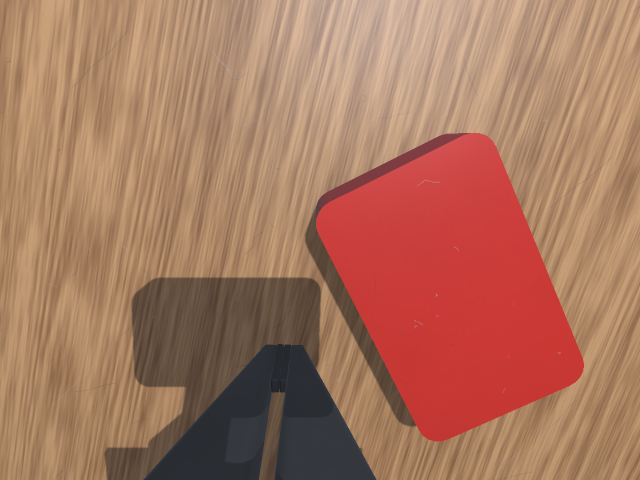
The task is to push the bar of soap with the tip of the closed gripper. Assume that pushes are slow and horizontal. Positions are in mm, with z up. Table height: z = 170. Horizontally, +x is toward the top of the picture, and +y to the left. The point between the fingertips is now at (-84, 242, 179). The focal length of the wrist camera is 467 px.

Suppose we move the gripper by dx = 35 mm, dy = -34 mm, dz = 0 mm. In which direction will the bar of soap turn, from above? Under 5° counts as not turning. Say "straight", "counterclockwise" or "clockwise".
clockwise

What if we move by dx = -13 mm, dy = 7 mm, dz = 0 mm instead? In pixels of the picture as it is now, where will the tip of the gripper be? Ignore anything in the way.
(266, 382)

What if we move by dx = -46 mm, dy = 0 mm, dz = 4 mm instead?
(285, 467)
